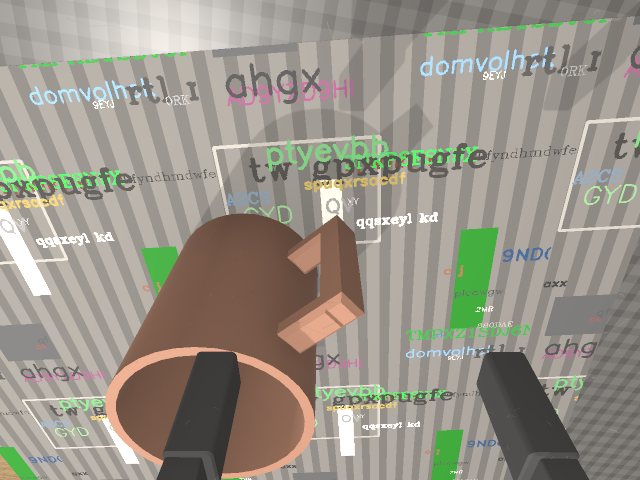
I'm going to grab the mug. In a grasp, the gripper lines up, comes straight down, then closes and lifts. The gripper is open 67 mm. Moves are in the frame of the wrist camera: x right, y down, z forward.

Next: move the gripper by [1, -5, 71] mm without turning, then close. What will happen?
It's held firmly, and lifts cleanly.

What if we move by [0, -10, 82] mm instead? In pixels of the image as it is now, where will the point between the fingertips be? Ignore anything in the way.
[342, 295]

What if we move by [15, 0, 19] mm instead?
[399, 350]

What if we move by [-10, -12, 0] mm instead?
[321, 326]

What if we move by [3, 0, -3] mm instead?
[371, 371]

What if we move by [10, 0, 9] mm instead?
[389, 359]

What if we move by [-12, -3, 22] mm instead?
[317, 338]

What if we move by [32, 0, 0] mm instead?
[473, 368]

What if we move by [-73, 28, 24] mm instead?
[134, 428]
